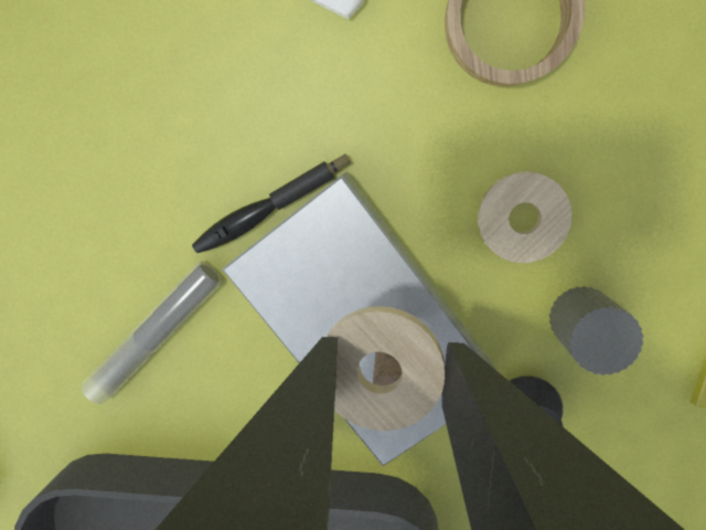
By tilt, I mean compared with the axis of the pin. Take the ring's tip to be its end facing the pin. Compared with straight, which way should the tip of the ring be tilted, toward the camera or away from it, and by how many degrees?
Away from the camera, 2°
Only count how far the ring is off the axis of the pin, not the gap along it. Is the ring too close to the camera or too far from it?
Too close
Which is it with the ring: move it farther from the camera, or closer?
Move it farther from the camera, 12 mm.
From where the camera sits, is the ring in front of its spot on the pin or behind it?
in front
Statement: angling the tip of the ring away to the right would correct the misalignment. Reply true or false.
false
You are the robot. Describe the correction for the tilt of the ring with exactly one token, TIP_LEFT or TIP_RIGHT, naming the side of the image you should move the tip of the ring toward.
TIP_LEFT
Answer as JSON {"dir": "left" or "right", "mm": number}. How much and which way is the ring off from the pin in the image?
{"dir": "left", "mm": 2}
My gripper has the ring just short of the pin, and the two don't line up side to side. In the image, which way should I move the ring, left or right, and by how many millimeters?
Right, 2 mm
